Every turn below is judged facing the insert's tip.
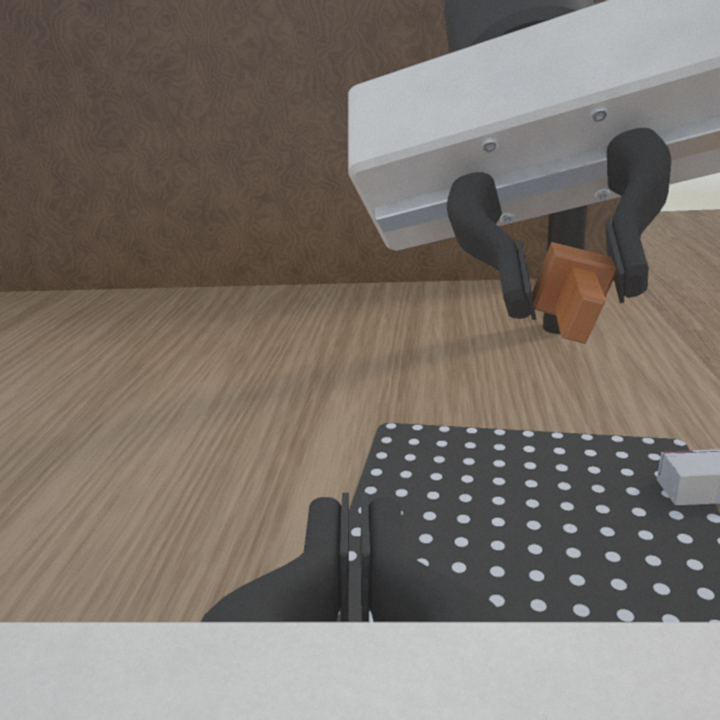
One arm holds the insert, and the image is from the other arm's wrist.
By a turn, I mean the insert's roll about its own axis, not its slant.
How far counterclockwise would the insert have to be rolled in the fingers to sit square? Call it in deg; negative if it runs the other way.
29
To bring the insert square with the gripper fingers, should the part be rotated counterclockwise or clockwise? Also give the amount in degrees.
29° counterclockwise
